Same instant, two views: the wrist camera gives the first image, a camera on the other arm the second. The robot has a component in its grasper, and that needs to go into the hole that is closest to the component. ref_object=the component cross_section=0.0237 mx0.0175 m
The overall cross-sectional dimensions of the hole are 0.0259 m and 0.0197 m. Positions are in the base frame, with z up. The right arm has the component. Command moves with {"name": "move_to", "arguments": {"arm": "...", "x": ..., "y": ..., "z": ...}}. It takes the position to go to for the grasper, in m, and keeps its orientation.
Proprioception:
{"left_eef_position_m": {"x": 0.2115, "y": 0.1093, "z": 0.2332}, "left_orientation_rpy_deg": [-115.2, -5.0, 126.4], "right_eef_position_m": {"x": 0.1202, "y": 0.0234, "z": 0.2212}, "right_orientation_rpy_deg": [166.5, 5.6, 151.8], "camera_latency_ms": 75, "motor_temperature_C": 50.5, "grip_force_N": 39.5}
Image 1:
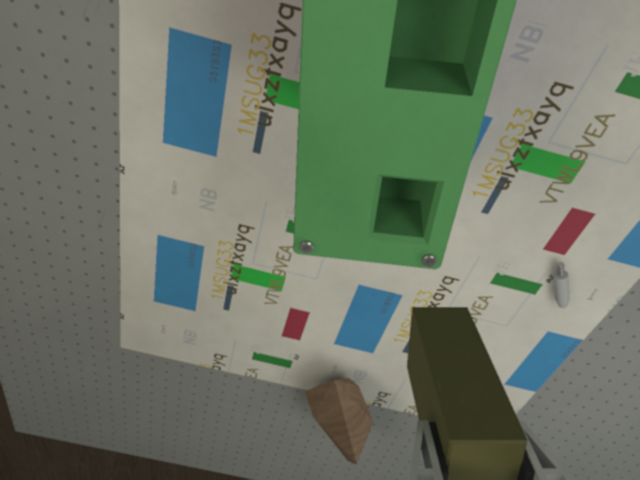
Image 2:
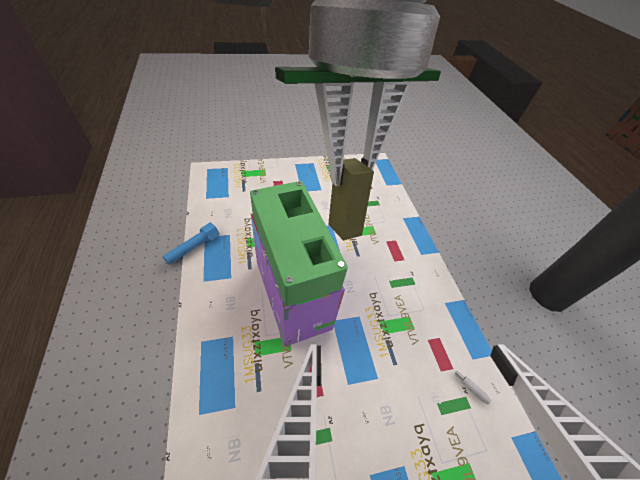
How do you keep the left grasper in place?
{"name": "move_to", "arguments": {"arm": "left", "x": 0.2115, "y": 0.1093, "z": 0.2332}}
